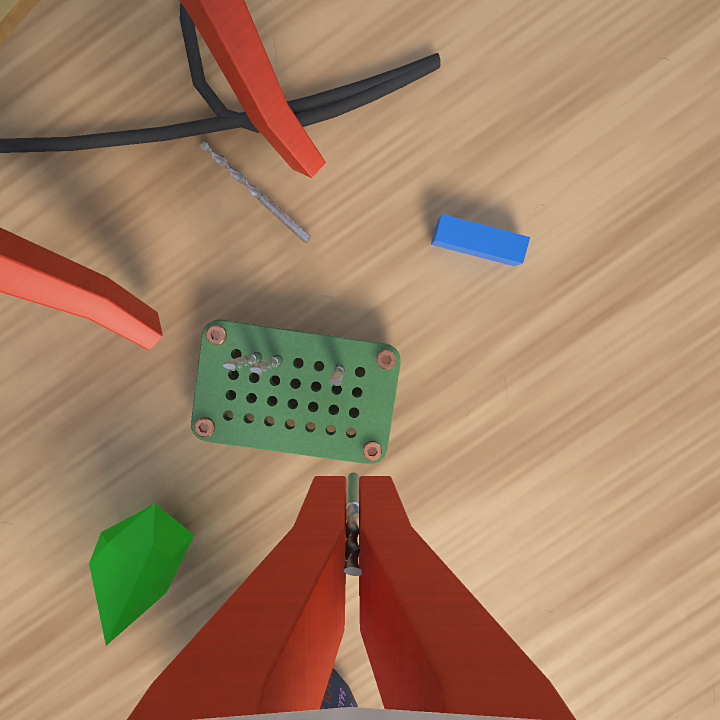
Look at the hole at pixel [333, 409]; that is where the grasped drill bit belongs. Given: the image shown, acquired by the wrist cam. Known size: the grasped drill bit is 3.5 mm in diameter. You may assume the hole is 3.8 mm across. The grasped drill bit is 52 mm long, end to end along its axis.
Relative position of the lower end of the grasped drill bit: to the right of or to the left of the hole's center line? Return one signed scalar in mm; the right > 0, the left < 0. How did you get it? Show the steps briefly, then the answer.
Leading end at (353, 478), hole at (333, 409)
Gap along the axis ≈ 40.7 mm
Pushed straight in, it lands at (353, 443)
Its miss has a component of 19.7 px to the right
Scale that way ≈ 2.78 px/mm
Offset = 19.7 / 2.78 = 7.1 mm
So: 7.1
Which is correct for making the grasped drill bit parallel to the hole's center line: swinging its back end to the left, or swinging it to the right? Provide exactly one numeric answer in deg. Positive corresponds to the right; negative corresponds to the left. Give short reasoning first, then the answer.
Leading end at (353, 478)
50 mm back along its center line: (353, 566)
If it were straight, that would be at (353, 566)
The difference has a component of 0.0 px to the left
At about 5.66 px/mm, that's 0.0 / 5.66 = 0.0 mm
Its back end leans asin(0.0 / 50) = 0° that way
So: 0
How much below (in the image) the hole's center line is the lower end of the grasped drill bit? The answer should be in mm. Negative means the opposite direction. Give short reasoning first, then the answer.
Leading end at (353, 478), hole at (333, 409)
Gap along the axis ≈ 40.7 mm
Pushed straight in, it lands at (353, 443)
Its miss has a component of 33.3 px toward the bottom of the picture
Scale that way ≈ 2.74 px/mm
Offset = 33.3 / 2.74 = 12.2 mm
So: 12.2
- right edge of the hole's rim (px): (339, 409)
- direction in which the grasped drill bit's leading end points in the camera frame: [-0.01, -0.07, 1.00]
